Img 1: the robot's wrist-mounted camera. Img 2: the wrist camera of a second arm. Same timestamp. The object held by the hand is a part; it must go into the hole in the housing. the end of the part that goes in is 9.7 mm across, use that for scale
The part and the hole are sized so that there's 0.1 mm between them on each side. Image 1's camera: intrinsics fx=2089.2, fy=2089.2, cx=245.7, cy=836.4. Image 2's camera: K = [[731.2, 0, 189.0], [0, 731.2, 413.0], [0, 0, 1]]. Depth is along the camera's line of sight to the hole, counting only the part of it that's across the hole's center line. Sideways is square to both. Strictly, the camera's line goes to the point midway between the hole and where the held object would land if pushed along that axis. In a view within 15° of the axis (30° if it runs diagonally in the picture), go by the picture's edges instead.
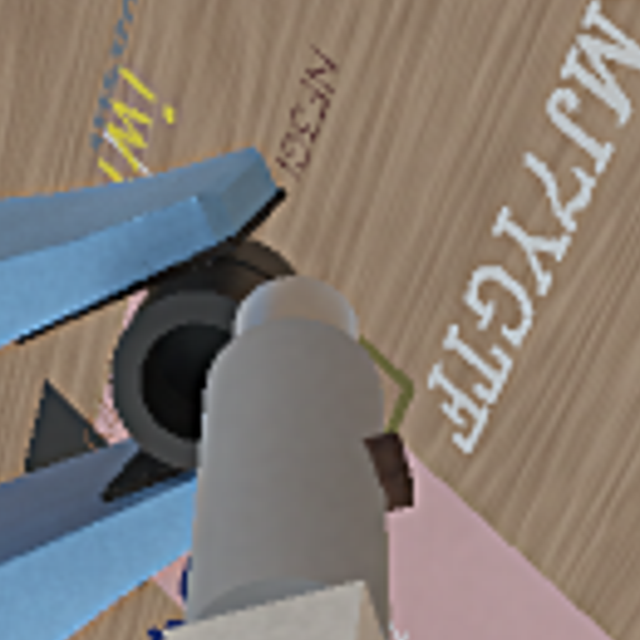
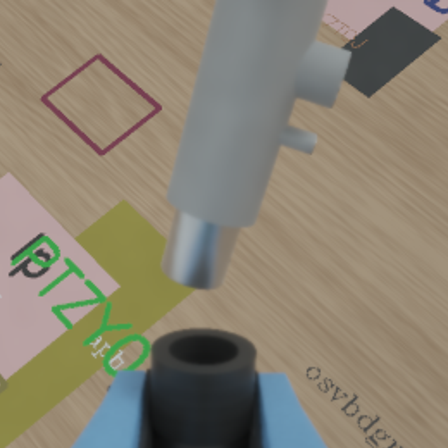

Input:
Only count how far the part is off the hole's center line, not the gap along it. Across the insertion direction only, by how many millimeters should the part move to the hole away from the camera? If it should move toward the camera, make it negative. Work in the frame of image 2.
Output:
-10 mm
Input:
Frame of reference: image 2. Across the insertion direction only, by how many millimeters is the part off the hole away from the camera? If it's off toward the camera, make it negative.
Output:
+10 mm
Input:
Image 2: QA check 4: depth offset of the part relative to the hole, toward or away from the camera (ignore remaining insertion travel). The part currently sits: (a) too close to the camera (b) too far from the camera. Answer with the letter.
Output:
b
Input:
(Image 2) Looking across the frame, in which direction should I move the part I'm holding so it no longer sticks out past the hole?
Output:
To the right.
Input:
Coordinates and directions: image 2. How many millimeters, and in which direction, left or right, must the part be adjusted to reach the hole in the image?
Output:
2 mm, right
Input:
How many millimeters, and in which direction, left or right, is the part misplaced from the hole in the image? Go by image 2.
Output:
2 mm, left
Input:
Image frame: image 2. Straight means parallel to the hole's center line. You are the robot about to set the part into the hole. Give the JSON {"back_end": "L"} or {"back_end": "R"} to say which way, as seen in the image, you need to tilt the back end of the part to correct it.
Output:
{"back_end": "L"}
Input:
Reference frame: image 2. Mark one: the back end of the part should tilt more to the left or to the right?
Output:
left
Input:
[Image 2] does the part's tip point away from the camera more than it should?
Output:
yes
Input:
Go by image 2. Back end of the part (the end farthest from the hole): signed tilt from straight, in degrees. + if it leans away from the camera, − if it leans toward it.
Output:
-3°
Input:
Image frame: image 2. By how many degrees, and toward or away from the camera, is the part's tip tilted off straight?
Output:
3 degrees, away from the camera.
